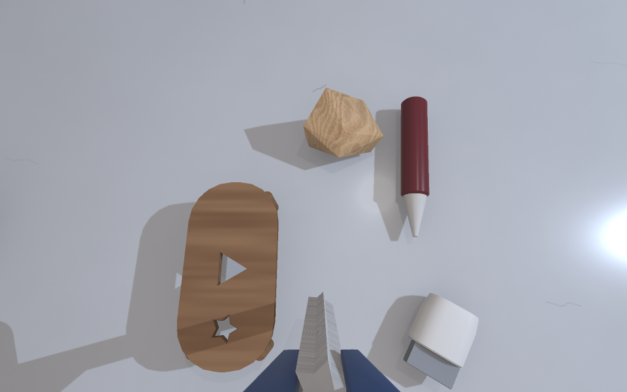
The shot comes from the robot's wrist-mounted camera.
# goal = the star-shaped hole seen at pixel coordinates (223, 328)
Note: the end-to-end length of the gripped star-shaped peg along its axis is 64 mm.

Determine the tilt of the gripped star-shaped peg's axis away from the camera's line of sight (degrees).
12°

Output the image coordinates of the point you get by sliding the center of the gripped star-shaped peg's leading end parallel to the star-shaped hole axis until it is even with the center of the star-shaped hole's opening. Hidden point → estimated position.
[319, 304]

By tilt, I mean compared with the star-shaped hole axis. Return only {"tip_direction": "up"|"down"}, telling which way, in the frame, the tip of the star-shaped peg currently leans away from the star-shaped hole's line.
{"tip_direction": "up"}

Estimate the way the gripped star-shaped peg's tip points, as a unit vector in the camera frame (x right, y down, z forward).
[0.02, 0.13, 0.99]

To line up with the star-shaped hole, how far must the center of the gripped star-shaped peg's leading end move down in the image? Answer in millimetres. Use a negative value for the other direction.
8.8

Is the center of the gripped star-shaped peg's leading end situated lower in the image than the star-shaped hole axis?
no

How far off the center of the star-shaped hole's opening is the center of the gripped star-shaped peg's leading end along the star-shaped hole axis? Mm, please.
3.7 mm

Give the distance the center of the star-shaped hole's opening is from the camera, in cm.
13.1 cm

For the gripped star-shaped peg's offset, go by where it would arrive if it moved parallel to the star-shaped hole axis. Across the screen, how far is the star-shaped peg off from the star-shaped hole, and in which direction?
36.0 mm to the right

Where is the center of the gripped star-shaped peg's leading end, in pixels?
[319, 304]
